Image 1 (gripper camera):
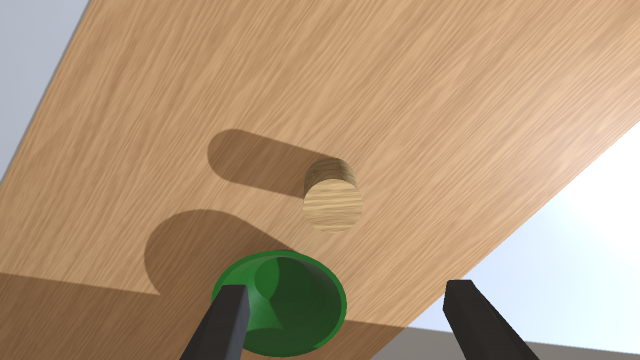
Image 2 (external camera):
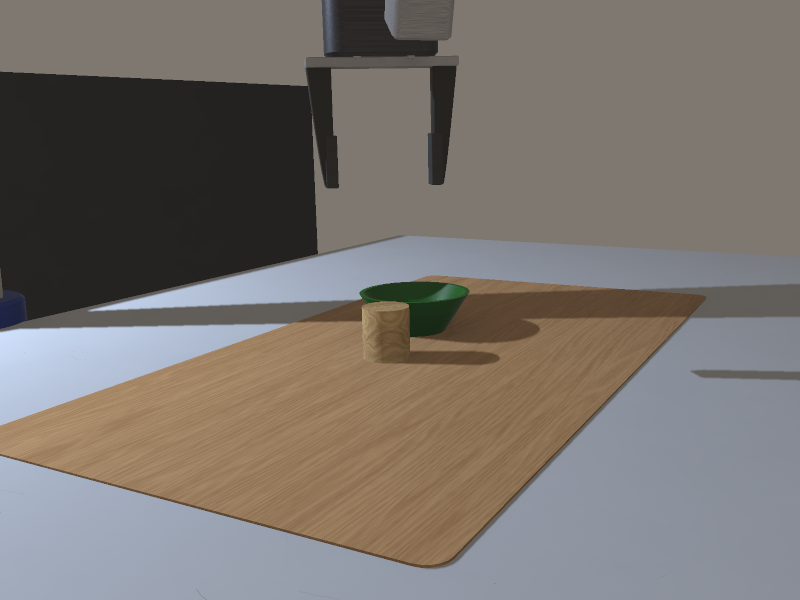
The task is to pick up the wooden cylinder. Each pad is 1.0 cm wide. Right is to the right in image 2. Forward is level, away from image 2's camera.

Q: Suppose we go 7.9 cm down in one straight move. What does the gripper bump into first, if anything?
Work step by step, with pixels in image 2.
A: Path of the gripper's tip: (384, 186) to (387, 303)
Height above the table: 11.9 cm to 4.0 cm
Nothing is in the way.
Answer: Nothing
